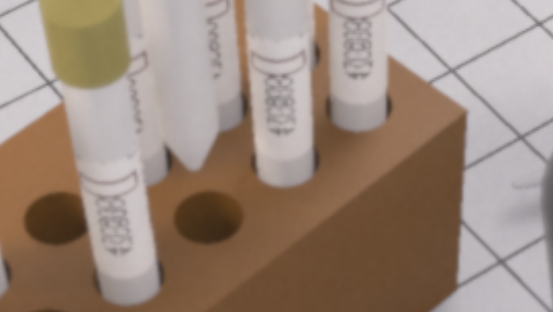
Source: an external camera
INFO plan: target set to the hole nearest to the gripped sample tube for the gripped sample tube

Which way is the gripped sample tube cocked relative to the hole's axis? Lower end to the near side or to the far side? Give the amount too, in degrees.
near side, 0.8°
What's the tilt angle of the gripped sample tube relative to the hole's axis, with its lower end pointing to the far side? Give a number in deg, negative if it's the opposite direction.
-0.8
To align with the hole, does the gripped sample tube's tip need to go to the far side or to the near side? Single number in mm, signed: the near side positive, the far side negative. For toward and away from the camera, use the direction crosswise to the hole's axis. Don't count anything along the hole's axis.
2
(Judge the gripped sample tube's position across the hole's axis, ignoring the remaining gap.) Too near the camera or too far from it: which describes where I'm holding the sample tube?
Too far from it.
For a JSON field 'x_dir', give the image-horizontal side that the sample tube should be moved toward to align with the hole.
right
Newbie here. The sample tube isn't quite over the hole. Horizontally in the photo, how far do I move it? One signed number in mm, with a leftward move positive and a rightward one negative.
-1 mm
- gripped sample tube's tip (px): [193, 165]
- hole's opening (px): [208, 217]
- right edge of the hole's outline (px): [243, 213]
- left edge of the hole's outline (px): [173, 221]
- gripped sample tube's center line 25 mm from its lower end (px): [175, 29]
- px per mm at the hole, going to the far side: 5.3
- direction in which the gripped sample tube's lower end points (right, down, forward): [0.02, 0.54, 0.84]
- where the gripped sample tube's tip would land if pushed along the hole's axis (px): [198, 207]
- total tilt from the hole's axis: 1.0°
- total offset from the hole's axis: 2 mm
